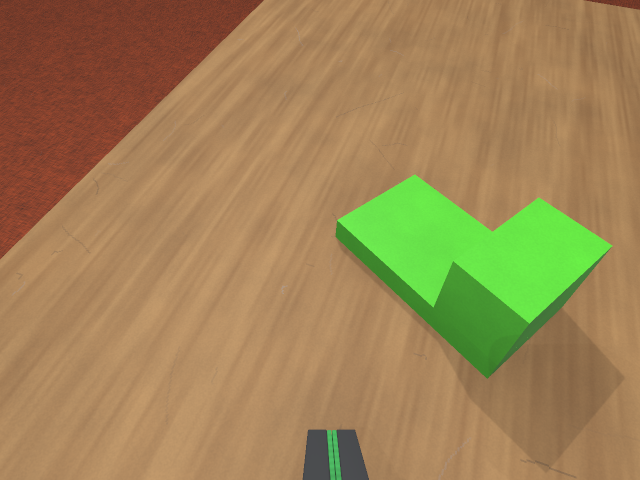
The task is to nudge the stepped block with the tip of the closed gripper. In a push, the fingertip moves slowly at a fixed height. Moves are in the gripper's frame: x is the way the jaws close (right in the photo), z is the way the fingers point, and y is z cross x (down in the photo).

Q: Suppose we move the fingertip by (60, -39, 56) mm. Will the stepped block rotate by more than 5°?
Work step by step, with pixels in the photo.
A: The push goes from (331, 449) to (468, 277).
In the photo, it goes mostly up.
The center of mass is at (477, 269). Projected to the push's height, it's at (472, 279).
The push's line passes through the center of mass.
Pushing up, through the center of mass, slides it with almost no turn.
Answer: No.
